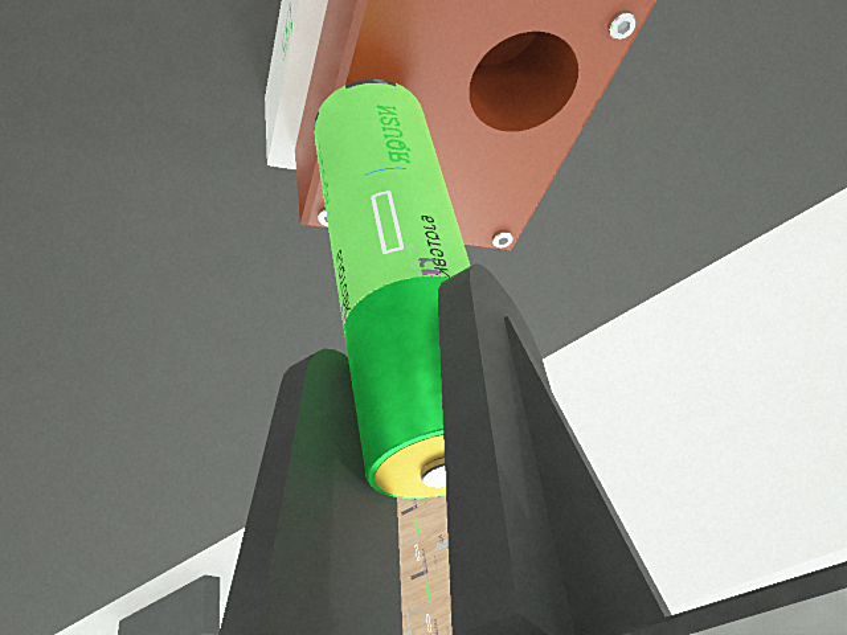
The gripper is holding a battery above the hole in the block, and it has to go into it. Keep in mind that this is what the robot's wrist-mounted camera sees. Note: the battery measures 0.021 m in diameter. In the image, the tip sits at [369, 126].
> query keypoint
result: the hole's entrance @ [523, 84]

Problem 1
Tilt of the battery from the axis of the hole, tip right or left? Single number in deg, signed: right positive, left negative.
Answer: -1
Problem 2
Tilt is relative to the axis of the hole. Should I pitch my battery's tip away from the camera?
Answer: Yes.
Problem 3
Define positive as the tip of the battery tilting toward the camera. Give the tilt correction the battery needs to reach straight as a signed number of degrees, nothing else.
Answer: -3
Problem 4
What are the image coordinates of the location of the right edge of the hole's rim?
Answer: [578, 65]
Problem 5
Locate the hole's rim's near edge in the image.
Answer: [513, 35]
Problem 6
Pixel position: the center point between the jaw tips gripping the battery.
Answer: [412, 334]
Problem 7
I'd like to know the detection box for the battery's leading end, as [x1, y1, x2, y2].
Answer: [313, 78, 423, 169]
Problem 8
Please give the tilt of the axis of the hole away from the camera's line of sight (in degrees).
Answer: 37
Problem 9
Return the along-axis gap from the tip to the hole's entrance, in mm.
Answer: 7.2
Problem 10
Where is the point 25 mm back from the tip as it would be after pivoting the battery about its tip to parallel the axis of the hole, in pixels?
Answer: [386, 216]
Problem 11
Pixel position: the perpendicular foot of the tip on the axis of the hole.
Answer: [533, 105]
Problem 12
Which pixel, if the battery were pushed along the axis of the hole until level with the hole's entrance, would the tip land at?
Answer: [365, 104]
